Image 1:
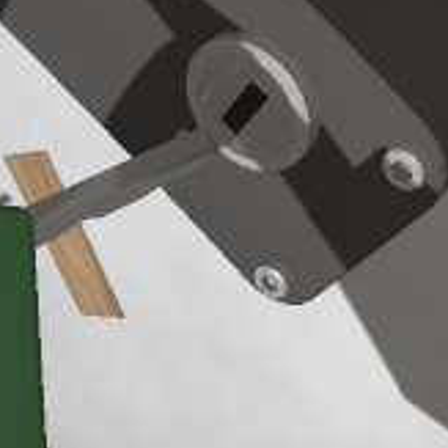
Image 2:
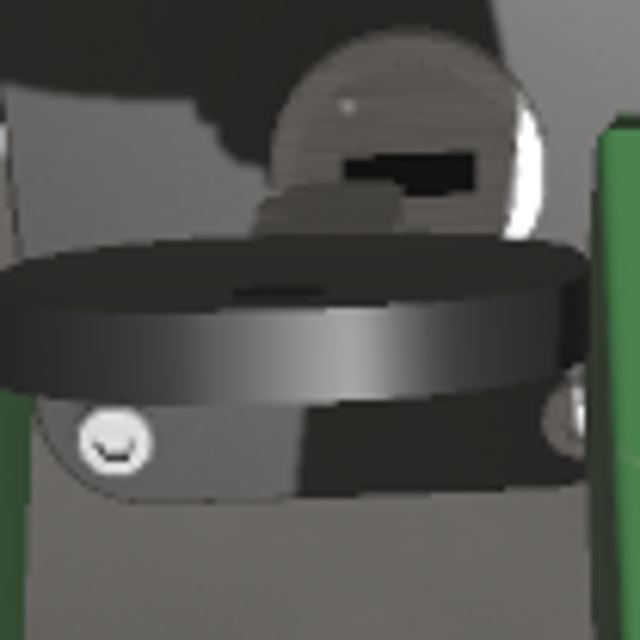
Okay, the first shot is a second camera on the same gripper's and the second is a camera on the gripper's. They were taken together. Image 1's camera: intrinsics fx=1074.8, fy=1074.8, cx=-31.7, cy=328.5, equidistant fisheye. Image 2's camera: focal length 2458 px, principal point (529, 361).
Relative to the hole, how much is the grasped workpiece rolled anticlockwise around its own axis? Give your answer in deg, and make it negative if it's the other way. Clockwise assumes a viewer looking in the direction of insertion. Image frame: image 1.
-0.9
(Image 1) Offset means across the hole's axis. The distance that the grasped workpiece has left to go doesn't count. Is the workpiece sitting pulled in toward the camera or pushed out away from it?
Pushed out away from the camera, 4.3 mm.
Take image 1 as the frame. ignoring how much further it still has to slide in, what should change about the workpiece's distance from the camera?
make it closer
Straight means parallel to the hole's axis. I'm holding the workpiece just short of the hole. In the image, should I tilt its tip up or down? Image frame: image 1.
Up
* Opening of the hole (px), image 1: (244, 108)
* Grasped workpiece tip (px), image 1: (209, 145)
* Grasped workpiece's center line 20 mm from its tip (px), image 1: (82, 205)
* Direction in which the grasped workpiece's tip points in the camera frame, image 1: [0.81, -0.41, 0.42]
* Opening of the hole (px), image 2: (409, 175)
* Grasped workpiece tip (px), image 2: (338, 201)
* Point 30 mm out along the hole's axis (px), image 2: (398, 335)
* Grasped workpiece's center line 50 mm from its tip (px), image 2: (286, 323)
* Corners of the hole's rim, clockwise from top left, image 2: (340, 156), (475, 150), (477, 194), (343, 199)
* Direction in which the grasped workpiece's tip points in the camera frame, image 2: [-0.03, -0.16, 0.99]
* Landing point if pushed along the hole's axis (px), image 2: (341, 182)
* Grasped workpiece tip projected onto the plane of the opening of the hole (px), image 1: (229, 128)
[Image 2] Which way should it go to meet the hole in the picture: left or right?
Right
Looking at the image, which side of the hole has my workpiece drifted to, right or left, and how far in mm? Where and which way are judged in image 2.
Left, 4.2 mm
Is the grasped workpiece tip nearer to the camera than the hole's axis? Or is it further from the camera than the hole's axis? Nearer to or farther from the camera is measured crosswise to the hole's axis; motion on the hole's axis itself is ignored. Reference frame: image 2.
Further
